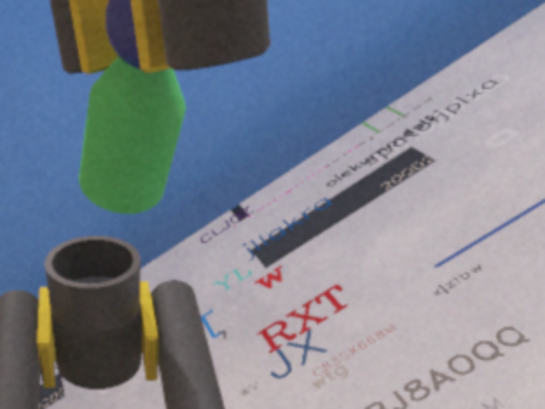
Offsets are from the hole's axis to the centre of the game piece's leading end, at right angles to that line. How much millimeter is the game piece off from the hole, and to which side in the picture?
5.2 mm to the right

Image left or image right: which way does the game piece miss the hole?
Image right

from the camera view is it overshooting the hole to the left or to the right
to the right

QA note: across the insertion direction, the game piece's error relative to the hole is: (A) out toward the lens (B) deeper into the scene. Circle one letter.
A

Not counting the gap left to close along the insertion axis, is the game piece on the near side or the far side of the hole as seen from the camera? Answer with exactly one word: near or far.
near

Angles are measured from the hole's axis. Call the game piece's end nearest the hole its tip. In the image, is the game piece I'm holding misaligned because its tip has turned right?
No

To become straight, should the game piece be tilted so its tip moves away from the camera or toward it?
It should be tilted so its tip moves toward the camera.
